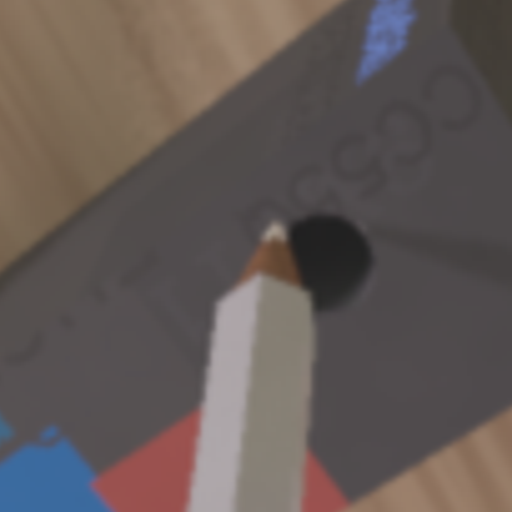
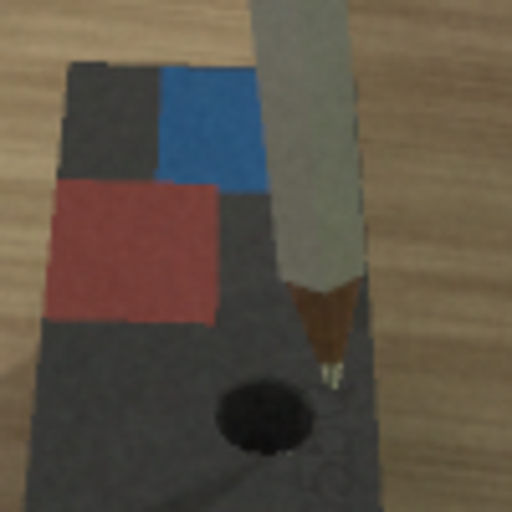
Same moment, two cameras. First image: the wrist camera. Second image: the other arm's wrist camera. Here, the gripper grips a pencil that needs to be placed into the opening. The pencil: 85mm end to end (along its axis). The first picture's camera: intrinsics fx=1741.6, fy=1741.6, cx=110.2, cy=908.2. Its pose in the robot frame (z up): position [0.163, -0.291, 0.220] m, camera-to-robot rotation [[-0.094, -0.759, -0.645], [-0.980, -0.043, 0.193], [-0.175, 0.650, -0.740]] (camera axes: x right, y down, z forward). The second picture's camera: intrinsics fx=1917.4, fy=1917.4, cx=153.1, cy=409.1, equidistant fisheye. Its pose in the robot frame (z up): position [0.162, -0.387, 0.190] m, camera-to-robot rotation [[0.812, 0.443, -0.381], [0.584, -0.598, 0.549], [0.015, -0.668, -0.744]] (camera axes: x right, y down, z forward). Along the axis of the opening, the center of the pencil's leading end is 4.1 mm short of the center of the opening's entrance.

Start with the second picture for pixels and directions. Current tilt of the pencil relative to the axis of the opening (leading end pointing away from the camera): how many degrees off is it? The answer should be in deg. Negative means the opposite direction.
-2
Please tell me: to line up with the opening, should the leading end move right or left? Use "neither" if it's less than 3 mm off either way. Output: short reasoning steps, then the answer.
Leading end at [332, 386], opening at [264, 415]
Gap along the axis ≈ 4.1 mm
Pushed straight in, it lands at [329, 414]
Its miss has a component of 64.3 px right
Scale that way ≈ 9.95 px/mm
Offset = 64.3 / 9.95 = 6.5 mm
Answer: left
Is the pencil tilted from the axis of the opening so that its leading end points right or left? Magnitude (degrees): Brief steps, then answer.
Leading end at [332, 386]
30 mm back along its center line: [312, 147]
If it were straight, that would be at [360, 155]
The difference has a component of 48.7 px left
At about 11.33 px/mm, that's 48.7 / 11.33 = 4.3 mm
Its rear end leans asin(4.3 / 30) = 8° that way, so its leading end points right
Answer: 8 degrees right
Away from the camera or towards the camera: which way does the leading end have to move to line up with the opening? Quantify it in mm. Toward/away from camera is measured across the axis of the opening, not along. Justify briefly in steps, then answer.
The second picture: leading end at [332, 386], opening at [264, 415]
The first picture: leading end at [276, 228], opening at [323, 265]
Let g be the gap along the axis, d the offset away from the second picture's camera, and s the offset to the right in the second picture
s ≈ 6.5 mm
In the second picture it looks 3.4 mm out along the axis: 0.67 g + 0.74 d - 0.02 s = 3.4
In the first picture it looks -5.1 mm across the axis (right is positive): -0.75 d - 0.67 s = -5.1
Solving: g = 4.2 mm, d = 1.0 mm
Answer: 1.0 mm towards
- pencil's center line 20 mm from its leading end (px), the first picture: [264, 340]
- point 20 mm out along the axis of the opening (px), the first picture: [304, 348]
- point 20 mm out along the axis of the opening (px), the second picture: [276, 271]
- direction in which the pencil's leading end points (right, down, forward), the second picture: [0.12, 0.70, 0.71]
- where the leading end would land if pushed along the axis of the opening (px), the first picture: [281, 213]
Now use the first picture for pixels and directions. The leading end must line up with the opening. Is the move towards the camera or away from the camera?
away
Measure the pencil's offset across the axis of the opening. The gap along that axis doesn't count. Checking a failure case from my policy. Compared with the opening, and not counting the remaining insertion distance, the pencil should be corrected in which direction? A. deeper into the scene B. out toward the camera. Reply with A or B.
A
